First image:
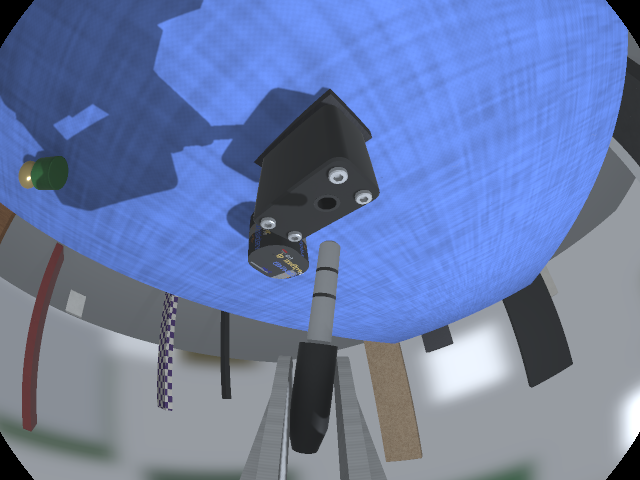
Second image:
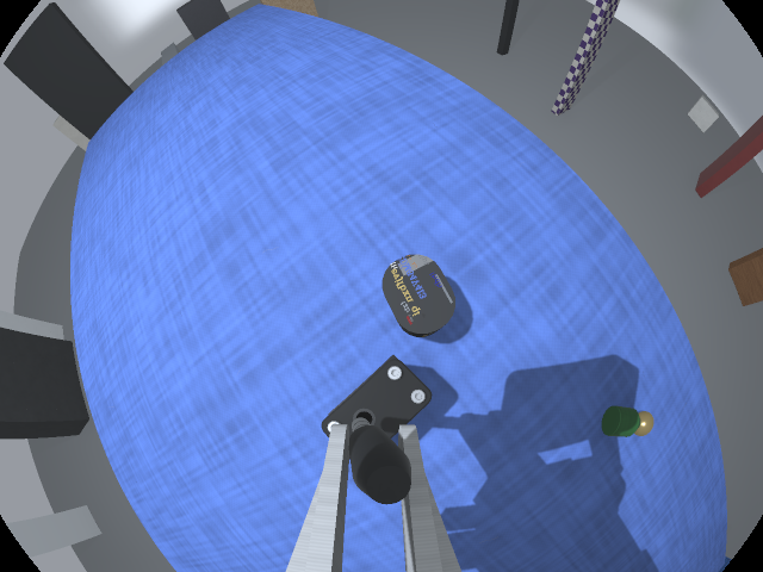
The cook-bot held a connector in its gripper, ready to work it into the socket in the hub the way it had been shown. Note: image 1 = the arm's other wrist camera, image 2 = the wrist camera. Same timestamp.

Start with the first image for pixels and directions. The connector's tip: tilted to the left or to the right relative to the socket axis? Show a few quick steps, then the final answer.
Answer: Tip at [330, 244]
50 mm back along its center line: [308, 418]
If it were straight, that would be at [342, 420]
The difference has a component of 33.6 px to the left
At about 4.06 px/mm, that's 33.6 / 4.06 = 8.3 mm
Its tail end leans asin(8.3 / 50) = 10° that way, so its tip points to the right
Answer: Right
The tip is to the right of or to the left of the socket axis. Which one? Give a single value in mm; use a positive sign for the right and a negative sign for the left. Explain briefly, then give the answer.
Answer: Tip at [330, 244], socket at [327, 203]
Gap along the axis ≈ 16.0 mm
Pushed straight in, it lands at [326, 203]
Its miss has a component of 0.1 px to the left
Scale that way ≈ 2.92 px/mm
Offset = 0.1 / 2.92 = 0.0 mm
Answer: 0.0
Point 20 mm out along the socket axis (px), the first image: [331, 255]
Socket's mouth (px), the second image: [364, 419]
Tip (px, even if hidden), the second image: [360, 425]
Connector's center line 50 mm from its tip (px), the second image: [380, 467]
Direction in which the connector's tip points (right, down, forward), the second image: [-0.14, 0.34, 0.93]
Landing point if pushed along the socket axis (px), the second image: [364, 419]
